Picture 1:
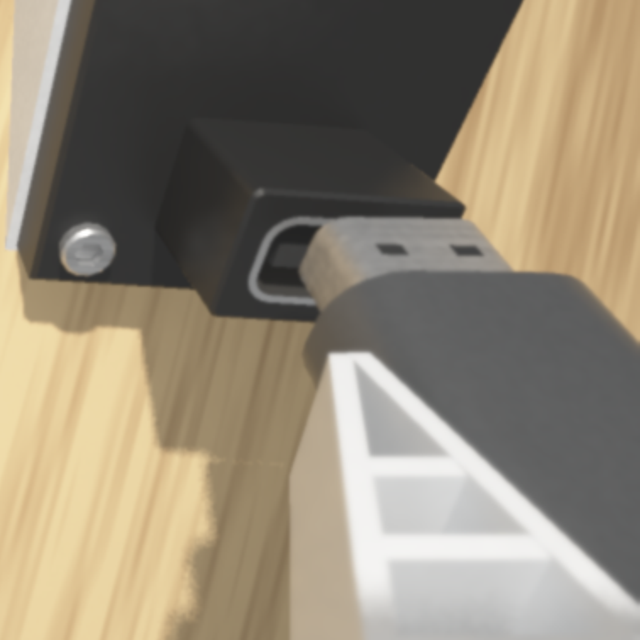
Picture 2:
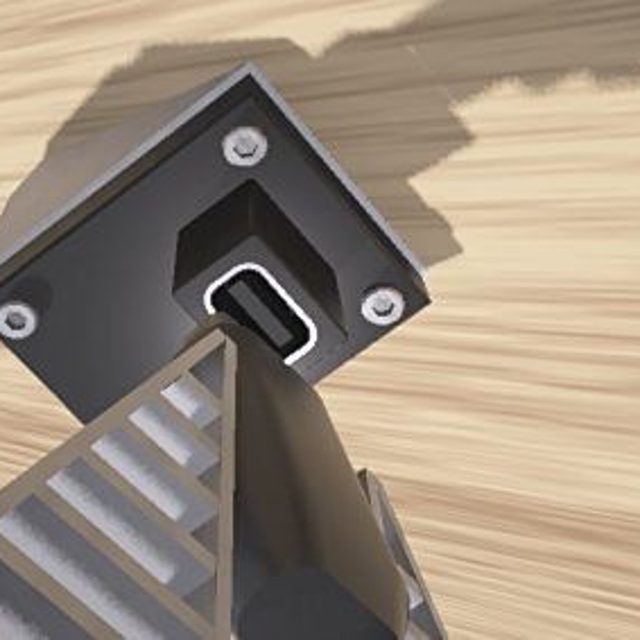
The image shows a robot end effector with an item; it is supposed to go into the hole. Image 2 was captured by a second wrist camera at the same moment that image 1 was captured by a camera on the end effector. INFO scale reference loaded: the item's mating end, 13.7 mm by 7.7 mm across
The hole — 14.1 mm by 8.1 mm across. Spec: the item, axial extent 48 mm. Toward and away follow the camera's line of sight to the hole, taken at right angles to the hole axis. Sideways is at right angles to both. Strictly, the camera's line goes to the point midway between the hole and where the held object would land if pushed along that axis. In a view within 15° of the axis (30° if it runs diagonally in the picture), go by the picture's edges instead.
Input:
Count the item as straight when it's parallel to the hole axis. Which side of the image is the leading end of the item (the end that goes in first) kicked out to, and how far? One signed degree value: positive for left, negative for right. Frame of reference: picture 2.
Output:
8.3°
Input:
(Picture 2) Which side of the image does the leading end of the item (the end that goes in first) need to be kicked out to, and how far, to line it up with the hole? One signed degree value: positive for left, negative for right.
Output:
-8.3°
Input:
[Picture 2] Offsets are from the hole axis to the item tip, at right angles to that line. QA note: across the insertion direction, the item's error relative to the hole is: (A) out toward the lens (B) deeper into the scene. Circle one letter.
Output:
B
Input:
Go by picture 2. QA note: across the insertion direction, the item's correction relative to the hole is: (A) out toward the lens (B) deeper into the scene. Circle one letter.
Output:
A
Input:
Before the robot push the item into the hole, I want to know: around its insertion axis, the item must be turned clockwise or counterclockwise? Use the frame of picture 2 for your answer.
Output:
Clockwise
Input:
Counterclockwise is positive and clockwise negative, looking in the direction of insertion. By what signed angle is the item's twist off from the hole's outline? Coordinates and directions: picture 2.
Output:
+4.2°
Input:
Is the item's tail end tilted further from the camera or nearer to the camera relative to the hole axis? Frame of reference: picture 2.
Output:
nearer
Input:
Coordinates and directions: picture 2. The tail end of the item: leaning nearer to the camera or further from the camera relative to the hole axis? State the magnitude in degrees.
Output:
5.6° nearer
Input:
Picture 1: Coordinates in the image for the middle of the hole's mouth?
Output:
(335, 263)
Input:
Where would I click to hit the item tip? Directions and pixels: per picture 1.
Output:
(384, 250)
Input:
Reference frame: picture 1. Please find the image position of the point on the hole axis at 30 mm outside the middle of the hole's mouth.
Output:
(559, 501)
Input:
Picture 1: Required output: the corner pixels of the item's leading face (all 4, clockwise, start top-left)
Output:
(322, 215), (484, 217), (442, 283), (291, 281)
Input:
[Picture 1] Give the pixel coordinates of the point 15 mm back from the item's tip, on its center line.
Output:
(476, 380)
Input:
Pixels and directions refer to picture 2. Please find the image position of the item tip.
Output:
(233, 359)
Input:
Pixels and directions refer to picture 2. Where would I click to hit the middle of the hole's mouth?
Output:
(260, 317)
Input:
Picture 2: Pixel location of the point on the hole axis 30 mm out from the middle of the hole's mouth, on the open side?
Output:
(270, 473)
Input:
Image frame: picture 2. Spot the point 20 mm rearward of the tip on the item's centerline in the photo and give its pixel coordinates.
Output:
(260, 448)
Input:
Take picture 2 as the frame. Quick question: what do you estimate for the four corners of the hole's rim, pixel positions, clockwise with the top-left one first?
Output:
(202, 297), (251, 261), (318, 336), (269, 371)
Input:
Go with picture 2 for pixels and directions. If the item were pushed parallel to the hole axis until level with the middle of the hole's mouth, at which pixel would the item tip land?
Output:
(233, 337)
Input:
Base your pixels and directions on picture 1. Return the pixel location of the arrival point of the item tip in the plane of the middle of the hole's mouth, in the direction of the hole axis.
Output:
(354, 221)
